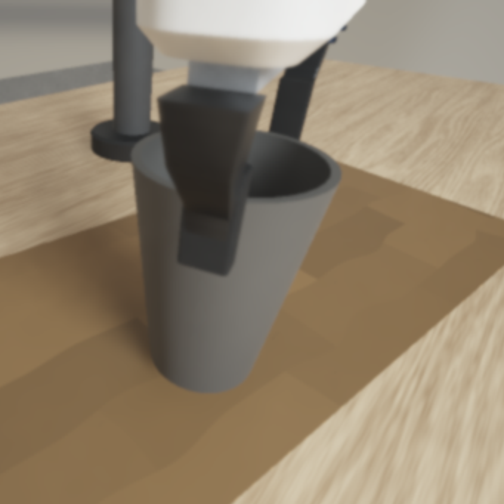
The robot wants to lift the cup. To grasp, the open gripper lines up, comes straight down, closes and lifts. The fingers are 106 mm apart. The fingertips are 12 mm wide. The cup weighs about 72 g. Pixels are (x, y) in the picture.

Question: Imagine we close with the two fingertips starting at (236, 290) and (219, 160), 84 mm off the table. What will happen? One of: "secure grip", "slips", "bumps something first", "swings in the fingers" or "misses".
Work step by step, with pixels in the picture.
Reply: Way in: clear.
The fingers overlap it by 21 mm from their tips.
Width at the pads: 75 mm
Once gripped, the pads press on it head-on.
Weight: about 72 g
Center of mass: (213, 274), 3 mm horizontally from the middle of where it's gripped
The pads can hold that.
Answer: secure grip
